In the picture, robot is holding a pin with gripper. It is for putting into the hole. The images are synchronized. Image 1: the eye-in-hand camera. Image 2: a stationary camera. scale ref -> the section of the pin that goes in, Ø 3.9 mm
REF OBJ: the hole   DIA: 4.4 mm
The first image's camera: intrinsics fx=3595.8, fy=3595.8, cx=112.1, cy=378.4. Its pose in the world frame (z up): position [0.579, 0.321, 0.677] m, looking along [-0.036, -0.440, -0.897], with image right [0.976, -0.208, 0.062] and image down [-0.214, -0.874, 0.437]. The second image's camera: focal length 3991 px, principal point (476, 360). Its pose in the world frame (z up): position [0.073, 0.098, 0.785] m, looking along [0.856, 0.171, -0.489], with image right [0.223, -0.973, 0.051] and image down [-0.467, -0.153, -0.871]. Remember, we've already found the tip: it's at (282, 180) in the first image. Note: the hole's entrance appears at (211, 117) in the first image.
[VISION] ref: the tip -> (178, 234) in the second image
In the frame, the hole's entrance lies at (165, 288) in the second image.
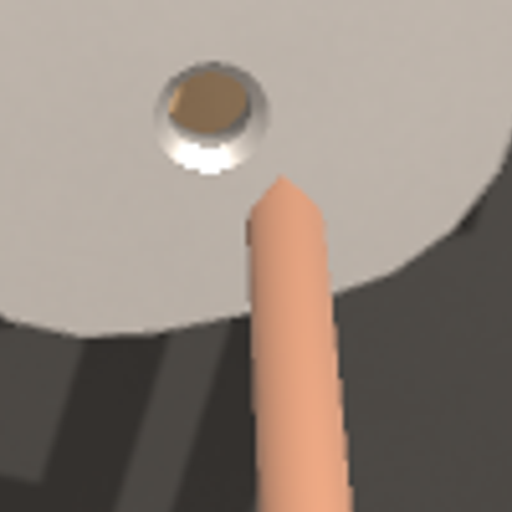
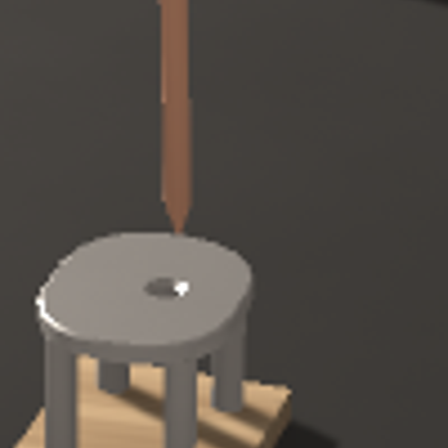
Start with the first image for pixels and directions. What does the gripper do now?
Tilt the pin's rear end 4° right, pivoting on its tip. Move the pin 3 mm left and 1 mm to the near side. Then push it straight in.
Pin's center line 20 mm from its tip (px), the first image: (294, 349)
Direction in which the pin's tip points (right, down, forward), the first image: [0.01, -0.44, 0.90]
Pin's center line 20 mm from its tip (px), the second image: (176, 119)
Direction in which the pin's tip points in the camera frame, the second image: [-0.02, 0.83, 0.55]
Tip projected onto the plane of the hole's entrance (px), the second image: (177, 280)
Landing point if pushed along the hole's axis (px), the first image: (266, 124)

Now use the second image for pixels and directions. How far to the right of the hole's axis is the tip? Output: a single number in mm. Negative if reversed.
2

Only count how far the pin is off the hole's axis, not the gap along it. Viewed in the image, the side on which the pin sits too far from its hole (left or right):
Right
